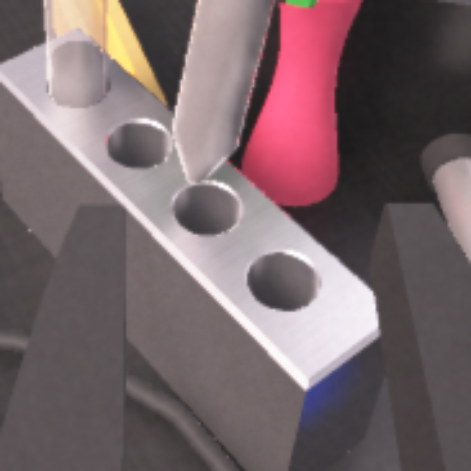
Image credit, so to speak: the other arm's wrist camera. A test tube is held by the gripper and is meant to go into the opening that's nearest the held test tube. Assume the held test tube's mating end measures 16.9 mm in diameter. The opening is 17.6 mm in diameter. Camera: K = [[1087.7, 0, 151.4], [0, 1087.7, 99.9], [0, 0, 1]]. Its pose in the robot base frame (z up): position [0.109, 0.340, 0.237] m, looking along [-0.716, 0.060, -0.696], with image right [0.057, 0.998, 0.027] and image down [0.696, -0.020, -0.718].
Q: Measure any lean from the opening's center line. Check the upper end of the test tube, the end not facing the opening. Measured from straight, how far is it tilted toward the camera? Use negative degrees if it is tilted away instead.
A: -5°

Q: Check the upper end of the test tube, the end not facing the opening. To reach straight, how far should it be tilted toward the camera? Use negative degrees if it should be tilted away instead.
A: 5°

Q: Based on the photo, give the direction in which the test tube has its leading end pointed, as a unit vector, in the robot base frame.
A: [0.08, -0.12, -0.99]

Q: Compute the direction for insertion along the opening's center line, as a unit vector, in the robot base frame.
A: [0.00, 0.00, -1.00]

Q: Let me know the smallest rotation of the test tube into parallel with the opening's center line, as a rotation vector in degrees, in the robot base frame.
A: [7, 4, 0]

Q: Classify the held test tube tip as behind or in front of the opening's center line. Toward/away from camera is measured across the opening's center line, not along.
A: behind

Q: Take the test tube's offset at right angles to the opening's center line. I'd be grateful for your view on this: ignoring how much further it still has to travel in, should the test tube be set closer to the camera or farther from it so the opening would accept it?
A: closer

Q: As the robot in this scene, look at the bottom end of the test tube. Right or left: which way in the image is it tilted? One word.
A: left

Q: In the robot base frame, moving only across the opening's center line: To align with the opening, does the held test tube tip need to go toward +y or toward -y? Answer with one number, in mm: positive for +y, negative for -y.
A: 3

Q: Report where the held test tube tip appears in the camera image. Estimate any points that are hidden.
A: (195, 179)

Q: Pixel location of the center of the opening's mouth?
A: (206, 207)

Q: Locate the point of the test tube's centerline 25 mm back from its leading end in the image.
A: (212, 106)

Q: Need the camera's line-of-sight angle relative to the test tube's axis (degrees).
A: 47

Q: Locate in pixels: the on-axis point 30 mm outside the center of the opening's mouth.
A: (214, 126)

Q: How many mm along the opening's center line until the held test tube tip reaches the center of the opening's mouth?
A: 6 mm

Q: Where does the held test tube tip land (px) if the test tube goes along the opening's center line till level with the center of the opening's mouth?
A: (193, 196)

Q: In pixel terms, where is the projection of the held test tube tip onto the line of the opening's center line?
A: (208, 191)
